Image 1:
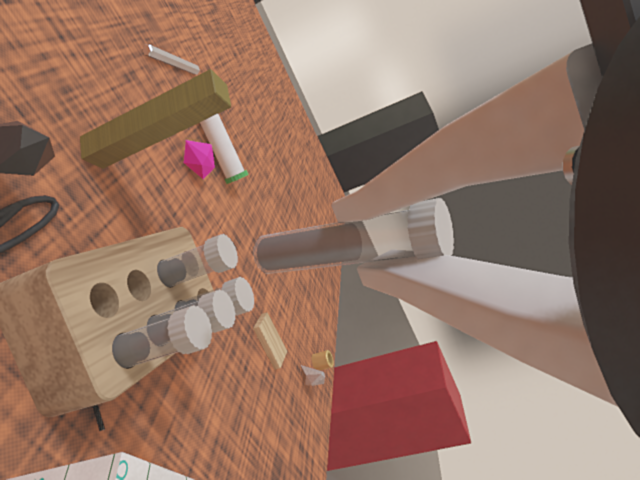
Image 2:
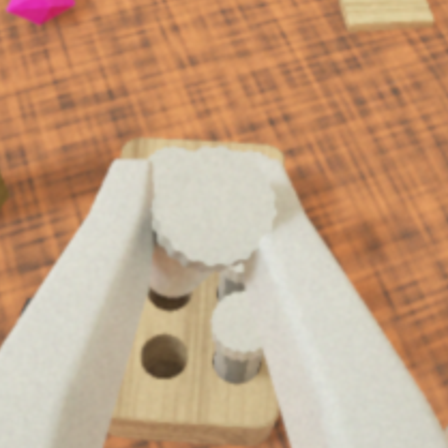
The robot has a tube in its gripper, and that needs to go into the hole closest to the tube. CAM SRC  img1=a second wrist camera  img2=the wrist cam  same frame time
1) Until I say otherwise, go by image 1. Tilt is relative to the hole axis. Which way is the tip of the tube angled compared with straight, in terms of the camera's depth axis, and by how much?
Away from the camera, 15.3°
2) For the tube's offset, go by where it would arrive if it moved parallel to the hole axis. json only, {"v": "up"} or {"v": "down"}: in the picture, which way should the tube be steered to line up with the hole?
{"v": "up"}
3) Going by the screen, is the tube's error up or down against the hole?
The error is down on the screen.
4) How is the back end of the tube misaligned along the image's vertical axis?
Tilted down
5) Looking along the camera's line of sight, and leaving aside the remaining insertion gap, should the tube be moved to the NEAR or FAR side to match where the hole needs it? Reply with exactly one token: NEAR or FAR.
FAR
